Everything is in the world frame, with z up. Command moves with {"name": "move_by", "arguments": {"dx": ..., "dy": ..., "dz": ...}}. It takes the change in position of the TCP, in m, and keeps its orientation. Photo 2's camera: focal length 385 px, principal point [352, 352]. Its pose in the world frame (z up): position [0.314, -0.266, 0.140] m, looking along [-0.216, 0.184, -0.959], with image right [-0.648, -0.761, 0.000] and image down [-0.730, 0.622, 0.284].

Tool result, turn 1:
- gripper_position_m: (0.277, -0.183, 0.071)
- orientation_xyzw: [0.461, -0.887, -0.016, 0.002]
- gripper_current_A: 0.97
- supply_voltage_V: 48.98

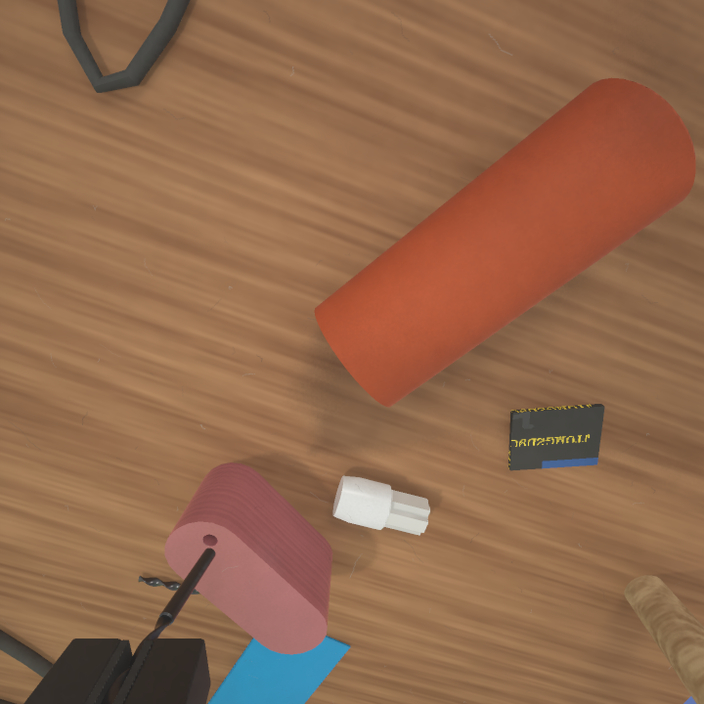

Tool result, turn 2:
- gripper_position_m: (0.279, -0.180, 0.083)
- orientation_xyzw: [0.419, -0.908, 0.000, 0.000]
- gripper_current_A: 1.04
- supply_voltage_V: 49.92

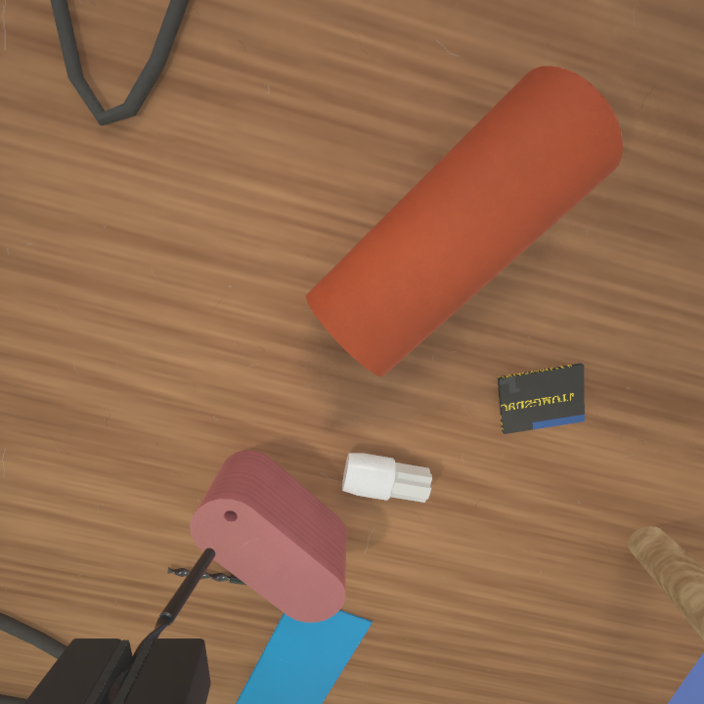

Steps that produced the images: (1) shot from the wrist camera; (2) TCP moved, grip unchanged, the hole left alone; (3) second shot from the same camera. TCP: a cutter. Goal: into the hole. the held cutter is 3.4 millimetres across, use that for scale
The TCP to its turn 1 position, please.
{"name": "move_by", "arguments": {"dx": -0.002, "dy": -0.003, "dz": -0.012}}
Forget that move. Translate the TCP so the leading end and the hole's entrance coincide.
{"name": "move_by", "arguments": {"dx": -0.004, "dy": 0.005, "dz": -0.022}}
